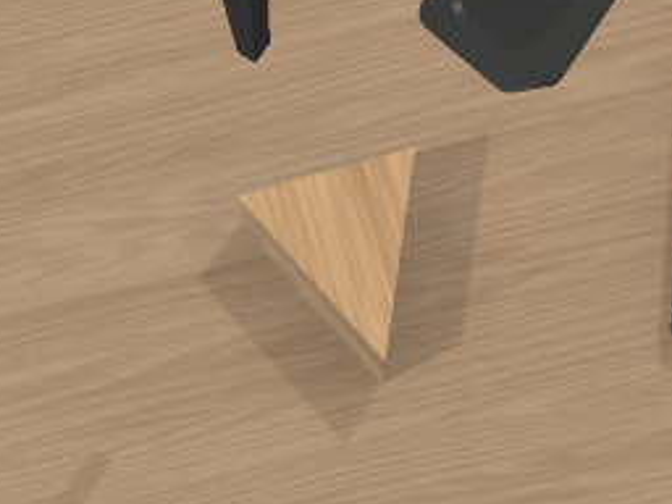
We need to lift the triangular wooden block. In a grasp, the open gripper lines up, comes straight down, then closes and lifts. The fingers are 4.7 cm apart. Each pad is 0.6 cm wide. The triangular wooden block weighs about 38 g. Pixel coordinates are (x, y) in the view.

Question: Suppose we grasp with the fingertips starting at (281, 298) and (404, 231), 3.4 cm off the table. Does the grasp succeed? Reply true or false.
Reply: false
